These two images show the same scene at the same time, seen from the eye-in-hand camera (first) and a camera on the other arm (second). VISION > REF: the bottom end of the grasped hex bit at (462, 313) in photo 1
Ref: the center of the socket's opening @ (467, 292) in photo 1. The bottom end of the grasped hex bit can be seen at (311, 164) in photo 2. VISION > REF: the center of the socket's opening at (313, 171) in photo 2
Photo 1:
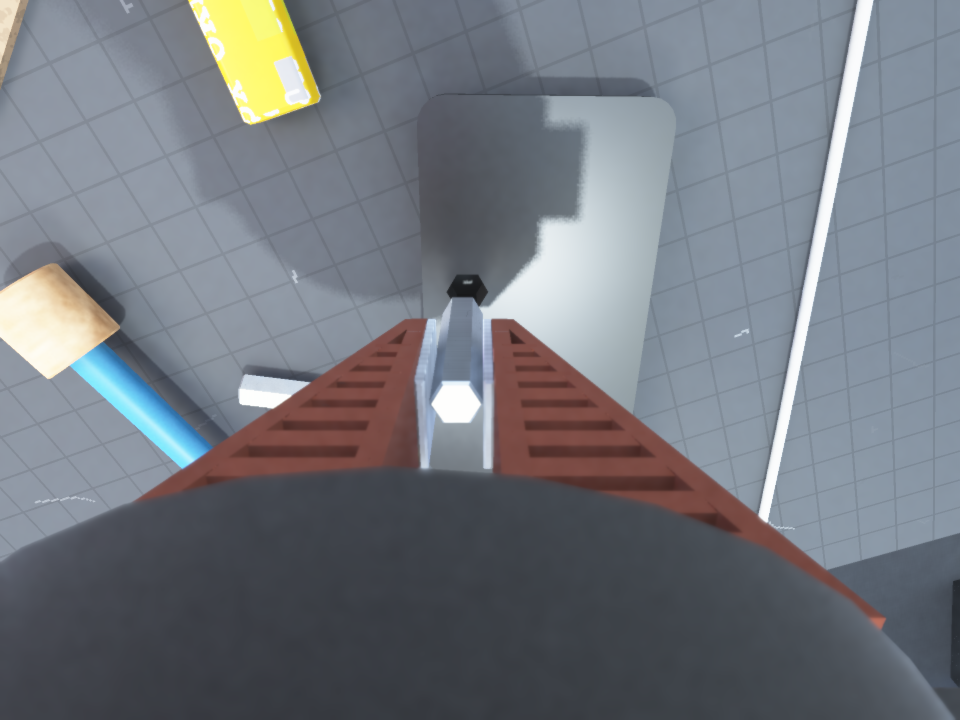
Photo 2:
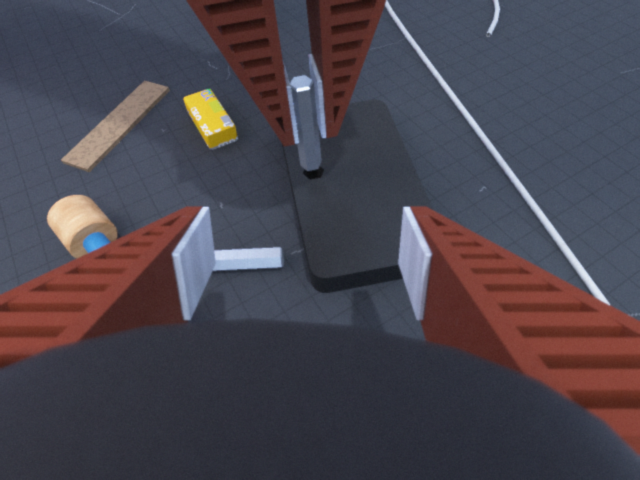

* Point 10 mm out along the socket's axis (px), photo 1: (468, 305)
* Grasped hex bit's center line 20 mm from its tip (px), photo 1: (460, 346)
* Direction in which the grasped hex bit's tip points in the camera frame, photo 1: [0.00, -0.44, 0.90]
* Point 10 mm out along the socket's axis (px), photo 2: (312, 156)
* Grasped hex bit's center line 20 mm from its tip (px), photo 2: (307, 131)
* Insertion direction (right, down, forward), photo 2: [0.02, 0.57, 0.82]
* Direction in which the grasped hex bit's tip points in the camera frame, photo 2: [0.07, 0.56, 0.82]
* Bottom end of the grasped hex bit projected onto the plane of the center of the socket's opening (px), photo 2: (311, 176)
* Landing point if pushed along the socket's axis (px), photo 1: (462, 301)
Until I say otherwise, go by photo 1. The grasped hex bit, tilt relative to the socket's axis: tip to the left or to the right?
Right
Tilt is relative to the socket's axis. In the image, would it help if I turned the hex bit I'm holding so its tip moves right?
No
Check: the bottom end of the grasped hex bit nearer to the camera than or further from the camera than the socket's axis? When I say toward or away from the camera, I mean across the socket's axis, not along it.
Further
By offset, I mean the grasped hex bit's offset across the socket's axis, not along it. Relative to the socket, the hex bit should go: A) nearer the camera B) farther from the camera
A
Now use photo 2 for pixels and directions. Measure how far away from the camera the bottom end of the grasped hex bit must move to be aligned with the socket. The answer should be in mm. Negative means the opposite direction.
2.9
